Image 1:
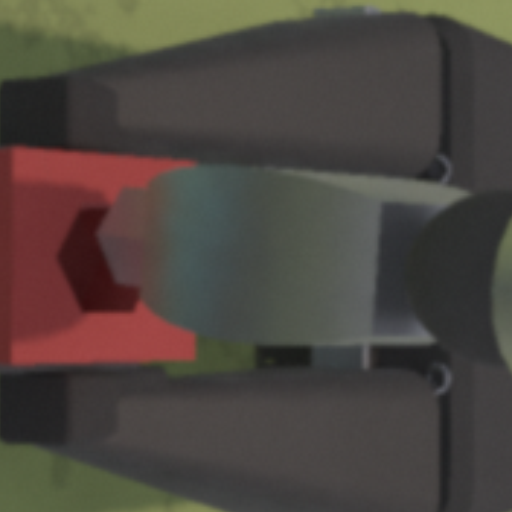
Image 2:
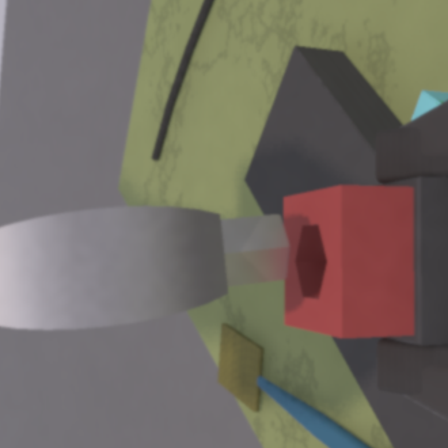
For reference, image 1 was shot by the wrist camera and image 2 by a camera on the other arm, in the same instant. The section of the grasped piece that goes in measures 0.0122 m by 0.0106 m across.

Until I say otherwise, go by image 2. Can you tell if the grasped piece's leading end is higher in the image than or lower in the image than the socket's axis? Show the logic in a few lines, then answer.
Tip at (277, 246), socket at (310, 261)
Gap along the axis ≈ 5.8 mm
Pushed straight in, it lands at (310, 246)
Its miss has a component of 14.6 px toward the top of the picture
Scale that way ≈ 6.0 px/mm
Offset = 14.6 / 6.0 = 2.4 mm
So: Higher
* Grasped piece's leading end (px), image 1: (139, 235)
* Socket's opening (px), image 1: (108, 258)
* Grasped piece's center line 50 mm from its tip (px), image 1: (473, 274)
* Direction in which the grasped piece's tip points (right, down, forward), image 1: [-0.70, -0.10, 0.71]
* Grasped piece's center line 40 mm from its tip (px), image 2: (23, 274)
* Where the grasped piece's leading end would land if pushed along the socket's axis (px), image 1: (109, 236)
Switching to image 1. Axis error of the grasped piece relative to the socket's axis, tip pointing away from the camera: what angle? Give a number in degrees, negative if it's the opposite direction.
+1
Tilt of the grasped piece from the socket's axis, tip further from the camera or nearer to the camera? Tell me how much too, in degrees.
Further, 1 degree
